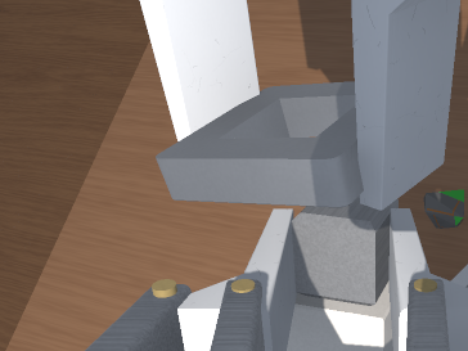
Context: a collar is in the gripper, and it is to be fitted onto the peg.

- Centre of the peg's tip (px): (346, 203)
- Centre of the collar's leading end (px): (306, 158)
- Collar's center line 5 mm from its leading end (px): (300, 136)
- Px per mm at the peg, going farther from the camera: 1.5
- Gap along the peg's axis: 18 mm
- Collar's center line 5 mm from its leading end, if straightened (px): (305, 135)
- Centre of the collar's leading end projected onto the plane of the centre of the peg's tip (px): (310, 231)
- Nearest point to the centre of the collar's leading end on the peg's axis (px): (345, 135)

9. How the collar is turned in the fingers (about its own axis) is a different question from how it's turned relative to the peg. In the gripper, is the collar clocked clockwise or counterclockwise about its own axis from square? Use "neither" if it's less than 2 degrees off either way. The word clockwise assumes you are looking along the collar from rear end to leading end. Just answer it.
Counterclockwise

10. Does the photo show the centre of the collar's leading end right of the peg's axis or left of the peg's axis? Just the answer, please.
Left

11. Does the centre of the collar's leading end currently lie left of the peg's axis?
Yes

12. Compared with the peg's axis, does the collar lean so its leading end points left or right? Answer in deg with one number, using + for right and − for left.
11

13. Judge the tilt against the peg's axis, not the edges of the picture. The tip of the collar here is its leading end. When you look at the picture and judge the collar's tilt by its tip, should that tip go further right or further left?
The tip should go further left.

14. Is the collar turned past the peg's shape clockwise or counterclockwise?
clockwise

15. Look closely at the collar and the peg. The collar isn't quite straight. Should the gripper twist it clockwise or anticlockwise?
anticlockwise

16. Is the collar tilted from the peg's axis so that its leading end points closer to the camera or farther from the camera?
Farther

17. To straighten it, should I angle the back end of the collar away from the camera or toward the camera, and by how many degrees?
Away from the camera, 3 degrees

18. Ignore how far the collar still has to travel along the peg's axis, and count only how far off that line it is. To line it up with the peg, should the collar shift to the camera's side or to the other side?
the other side

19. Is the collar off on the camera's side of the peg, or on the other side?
the camera's side
